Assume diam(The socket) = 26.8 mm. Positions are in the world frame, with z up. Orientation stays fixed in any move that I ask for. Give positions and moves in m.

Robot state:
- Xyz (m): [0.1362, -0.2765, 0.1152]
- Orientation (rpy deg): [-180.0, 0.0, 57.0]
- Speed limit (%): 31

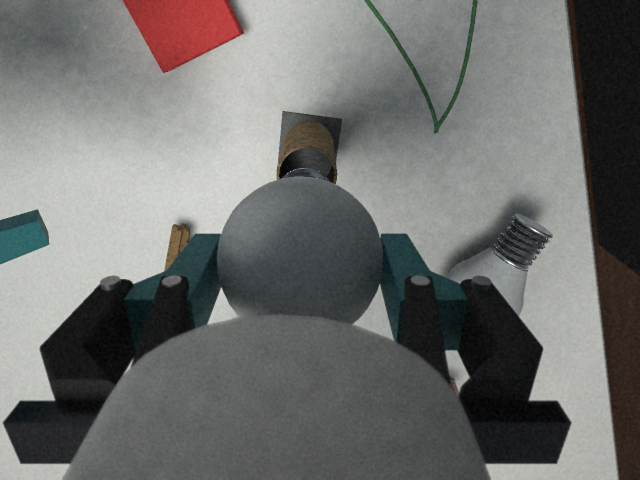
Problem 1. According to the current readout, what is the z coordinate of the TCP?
0.1152 m

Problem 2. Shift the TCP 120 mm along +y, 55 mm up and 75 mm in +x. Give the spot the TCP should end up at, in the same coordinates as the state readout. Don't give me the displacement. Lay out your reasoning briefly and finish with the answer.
Now at [0.1362, -0.2765, 0.1152]
Move by [0.0750, 0.1200, 0.0550]
x: 0.1362 + 0.0750 = 0.2112
y: -0.2765 + 0.1200 = -0.1565
z: 0.1152 + 0.0550 = 0.1702
Answer: [0.2112, -0.1565, 0.1702]
